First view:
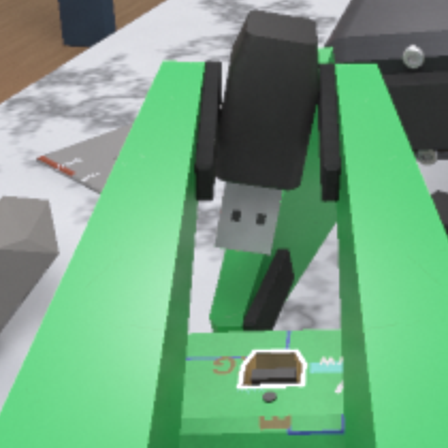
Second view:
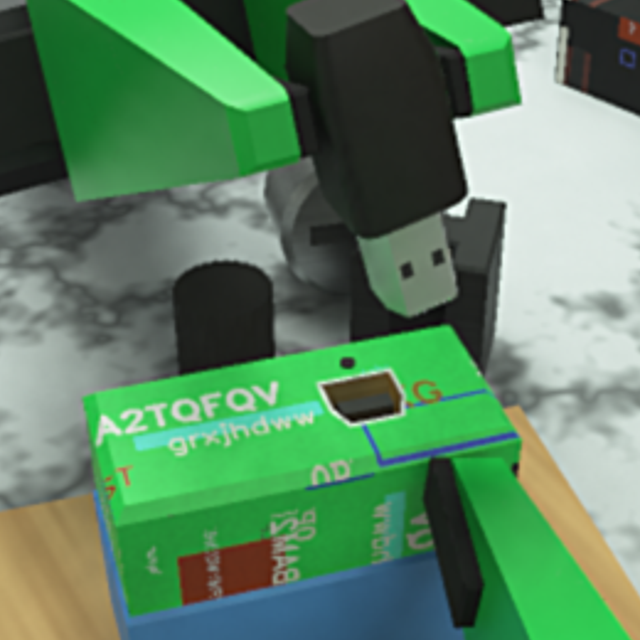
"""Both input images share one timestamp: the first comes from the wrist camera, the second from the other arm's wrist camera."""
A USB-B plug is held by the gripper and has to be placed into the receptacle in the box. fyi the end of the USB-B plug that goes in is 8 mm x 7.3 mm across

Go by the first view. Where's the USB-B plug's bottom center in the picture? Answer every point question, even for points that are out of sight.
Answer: [243, 237]
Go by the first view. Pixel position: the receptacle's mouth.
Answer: [273, 368]
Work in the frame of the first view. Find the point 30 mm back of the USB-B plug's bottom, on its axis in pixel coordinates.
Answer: [278, 49]
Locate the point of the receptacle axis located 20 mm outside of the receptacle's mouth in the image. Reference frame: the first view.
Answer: [265, 243]
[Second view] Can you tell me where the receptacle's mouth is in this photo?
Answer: [365, 398]
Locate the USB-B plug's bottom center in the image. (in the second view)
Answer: [419, 291]
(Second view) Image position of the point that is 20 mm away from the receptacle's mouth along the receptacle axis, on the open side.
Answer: [368, 254]
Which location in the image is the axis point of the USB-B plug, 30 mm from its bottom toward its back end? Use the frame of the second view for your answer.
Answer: [354, 37]
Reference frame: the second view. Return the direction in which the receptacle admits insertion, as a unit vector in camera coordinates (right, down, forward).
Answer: [0.04, 0.78, 0.62]
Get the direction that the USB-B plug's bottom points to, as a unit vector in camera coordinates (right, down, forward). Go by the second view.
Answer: [0.27, 0.76, 0.59]
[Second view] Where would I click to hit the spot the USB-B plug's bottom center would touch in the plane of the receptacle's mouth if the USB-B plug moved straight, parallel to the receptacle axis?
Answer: [412, 421]
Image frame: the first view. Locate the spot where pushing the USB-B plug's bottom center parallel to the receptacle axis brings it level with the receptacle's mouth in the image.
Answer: [250, 346]
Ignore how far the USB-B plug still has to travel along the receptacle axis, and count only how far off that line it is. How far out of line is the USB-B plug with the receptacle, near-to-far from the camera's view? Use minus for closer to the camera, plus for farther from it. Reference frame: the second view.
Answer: -3.8 mm
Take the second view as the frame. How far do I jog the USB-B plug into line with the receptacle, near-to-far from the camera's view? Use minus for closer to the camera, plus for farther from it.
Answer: +3.8 mm
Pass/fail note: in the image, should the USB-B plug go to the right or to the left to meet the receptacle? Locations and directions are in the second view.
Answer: To the left
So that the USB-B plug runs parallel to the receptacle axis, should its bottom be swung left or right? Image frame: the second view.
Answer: Left
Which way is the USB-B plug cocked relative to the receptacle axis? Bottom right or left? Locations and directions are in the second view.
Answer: Right
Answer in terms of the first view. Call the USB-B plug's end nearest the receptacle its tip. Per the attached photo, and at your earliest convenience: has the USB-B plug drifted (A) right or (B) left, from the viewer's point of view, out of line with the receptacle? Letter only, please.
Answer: B
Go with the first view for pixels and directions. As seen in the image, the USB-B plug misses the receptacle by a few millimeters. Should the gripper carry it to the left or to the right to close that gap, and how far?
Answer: To the right, 3.1 mm
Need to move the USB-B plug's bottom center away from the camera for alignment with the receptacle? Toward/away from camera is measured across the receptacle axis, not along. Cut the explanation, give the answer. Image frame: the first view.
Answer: No
